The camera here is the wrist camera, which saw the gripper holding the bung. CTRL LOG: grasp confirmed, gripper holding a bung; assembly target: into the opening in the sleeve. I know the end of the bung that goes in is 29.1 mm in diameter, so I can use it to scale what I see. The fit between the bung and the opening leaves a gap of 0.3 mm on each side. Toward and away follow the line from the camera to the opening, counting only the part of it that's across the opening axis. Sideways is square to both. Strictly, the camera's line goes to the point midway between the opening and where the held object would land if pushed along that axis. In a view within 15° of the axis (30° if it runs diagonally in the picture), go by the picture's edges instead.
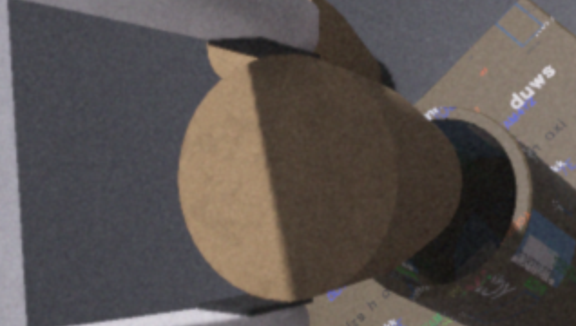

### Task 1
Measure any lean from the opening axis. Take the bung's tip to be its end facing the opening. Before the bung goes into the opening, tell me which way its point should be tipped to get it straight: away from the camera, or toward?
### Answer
Toward

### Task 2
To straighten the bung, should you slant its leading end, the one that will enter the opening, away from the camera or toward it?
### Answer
toward

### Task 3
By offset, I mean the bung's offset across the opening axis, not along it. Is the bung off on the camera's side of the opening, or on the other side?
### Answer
the other side

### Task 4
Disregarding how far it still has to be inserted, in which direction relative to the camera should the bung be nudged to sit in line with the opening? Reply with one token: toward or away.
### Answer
toward

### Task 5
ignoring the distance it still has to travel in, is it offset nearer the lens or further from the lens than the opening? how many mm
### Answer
further from the lens, 1.4 mm

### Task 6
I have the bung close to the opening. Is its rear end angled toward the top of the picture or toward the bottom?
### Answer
Bottom

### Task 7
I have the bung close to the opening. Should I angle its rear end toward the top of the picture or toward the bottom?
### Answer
Top
